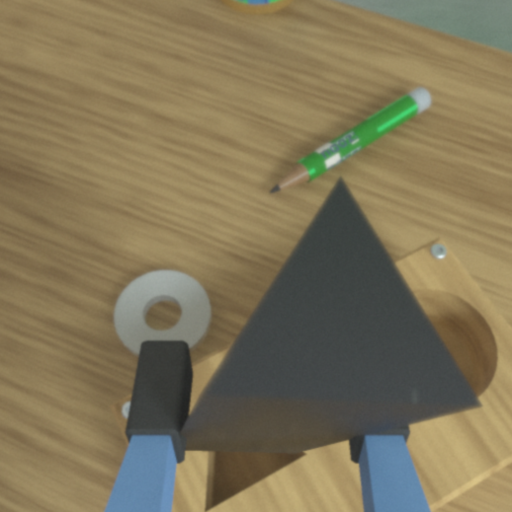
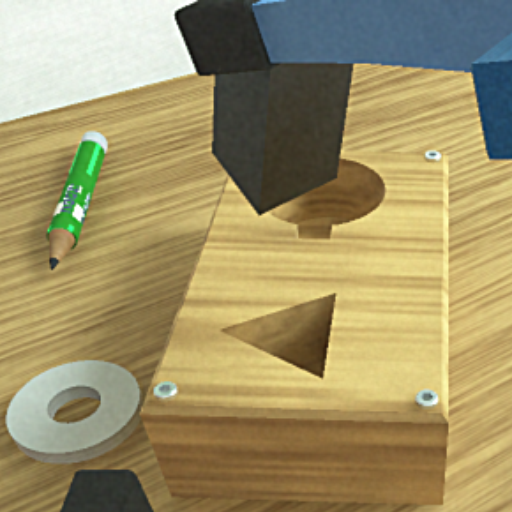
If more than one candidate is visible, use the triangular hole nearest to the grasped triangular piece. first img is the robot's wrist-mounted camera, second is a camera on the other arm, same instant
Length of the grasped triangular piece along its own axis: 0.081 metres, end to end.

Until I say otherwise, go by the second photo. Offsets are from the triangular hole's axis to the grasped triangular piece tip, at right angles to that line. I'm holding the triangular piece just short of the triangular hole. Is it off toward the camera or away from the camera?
It's off away from the camera.
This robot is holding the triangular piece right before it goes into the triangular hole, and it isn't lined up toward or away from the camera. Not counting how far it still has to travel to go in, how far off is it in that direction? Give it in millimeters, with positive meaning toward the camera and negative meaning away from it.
-1.0 mm
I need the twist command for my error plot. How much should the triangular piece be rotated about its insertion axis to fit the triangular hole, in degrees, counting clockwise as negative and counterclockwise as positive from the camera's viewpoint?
29°
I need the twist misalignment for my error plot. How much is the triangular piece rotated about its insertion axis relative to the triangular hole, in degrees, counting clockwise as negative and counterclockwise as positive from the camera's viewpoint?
-29°
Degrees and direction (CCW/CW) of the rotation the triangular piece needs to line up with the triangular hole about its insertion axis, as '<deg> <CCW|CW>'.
29 CCW
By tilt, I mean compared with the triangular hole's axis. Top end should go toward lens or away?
toward
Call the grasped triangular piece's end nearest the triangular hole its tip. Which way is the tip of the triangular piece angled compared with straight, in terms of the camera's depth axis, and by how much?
Toward the camera, 4°
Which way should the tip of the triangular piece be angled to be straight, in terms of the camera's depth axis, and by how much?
Away from the camera, 4°
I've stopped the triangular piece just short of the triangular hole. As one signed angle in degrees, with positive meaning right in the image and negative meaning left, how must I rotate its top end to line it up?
-12°
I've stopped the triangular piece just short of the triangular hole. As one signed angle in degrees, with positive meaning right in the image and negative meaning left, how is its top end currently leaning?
12°
